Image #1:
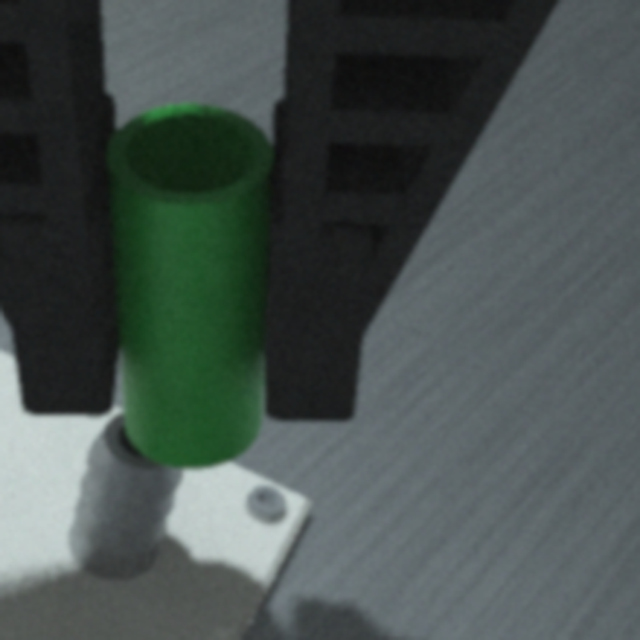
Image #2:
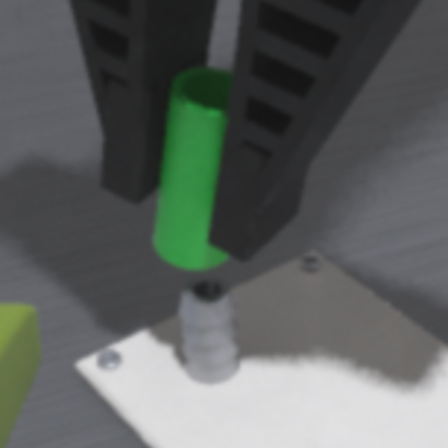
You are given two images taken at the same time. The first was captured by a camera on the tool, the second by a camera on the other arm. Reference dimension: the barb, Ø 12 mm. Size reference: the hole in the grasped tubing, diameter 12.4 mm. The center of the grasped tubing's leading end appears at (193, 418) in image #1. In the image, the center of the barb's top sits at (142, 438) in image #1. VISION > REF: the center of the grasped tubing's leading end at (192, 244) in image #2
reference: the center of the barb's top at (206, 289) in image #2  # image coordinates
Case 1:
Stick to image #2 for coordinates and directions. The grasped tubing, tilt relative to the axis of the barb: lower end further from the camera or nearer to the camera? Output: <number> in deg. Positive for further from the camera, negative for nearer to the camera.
7

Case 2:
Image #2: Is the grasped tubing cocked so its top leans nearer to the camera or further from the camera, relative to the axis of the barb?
nearer

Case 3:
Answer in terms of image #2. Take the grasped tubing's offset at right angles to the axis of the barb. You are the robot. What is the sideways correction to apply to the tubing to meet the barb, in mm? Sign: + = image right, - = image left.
+2 mm

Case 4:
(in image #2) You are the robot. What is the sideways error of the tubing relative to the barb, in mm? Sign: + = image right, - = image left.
-2 mm

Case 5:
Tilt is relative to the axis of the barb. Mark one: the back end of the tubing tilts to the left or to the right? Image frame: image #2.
right

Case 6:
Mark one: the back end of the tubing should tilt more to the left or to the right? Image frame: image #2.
left

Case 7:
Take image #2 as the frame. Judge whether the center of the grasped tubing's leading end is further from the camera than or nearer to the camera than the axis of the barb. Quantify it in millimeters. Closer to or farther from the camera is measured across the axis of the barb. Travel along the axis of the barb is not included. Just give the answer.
5 mm further

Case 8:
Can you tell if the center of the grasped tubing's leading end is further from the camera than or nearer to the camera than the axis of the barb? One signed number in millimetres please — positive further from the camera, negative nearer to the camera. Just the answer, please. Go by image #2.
5

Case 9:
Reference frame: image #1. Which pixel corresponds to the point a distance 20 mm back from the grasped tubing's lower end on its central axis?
(192, 290)

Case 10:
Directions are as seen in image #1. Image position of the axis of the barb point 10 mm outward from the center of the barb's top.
(158, 382)

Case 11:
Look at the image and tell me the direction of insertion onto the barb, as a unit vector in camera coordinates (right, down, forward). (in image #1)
[-0.25, 0.68, 0.69]

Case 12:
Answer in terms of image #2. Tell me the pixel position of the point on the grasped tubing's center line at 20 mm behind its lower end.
(204, 167)

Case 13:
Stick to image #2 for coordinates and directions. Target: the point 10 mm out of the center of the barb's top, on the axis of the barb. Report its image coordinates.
(203, 250)

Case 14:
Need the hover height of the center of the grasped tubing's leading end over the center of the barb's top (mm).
8

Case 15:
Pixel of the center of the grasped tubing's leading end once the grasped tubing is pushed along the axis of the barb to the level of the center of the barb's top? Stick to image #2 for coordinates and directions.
(195, 275)

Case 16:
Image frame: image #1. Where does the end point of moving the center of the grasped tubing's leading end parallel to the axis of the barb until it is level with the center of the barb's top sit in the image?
(180, 463)
